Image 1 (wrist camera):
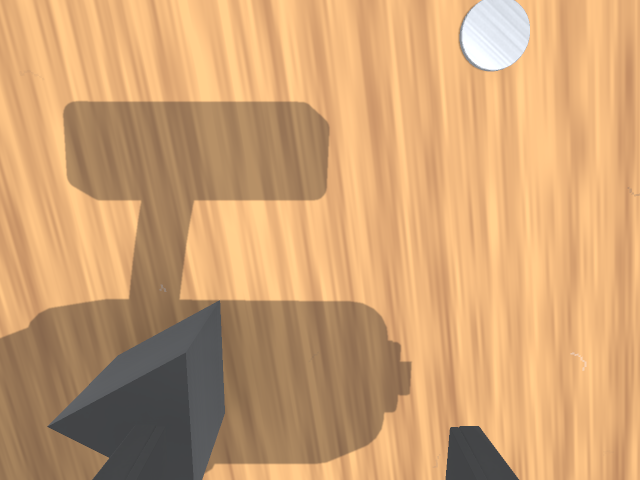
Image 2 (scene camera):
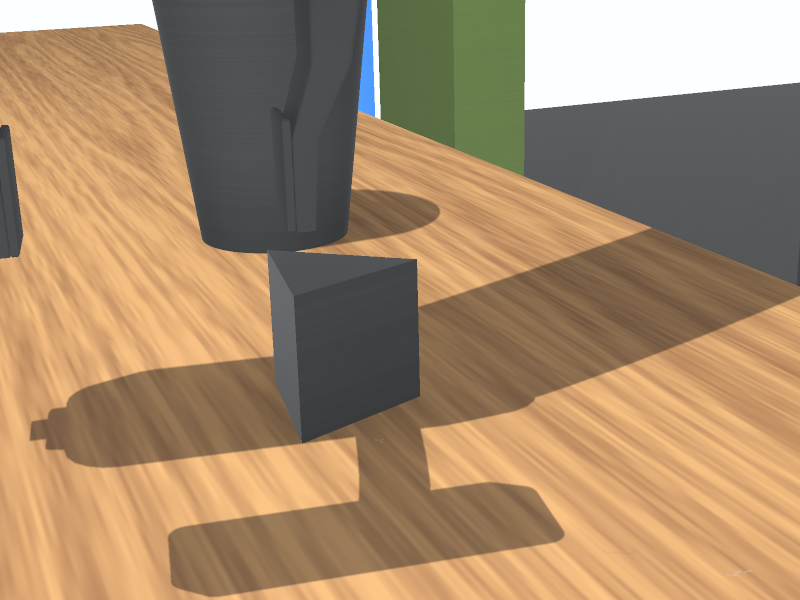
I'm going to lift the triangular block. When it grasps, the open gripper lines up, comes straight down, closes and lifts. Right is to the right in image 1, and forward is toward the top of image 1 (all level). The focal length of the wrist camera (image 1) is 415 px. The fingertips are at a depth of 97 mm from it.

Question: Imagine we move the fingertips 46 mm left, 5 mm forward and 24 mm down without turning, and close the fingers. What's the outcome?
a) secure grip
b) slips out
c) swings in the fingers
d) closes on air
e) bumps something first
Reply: a
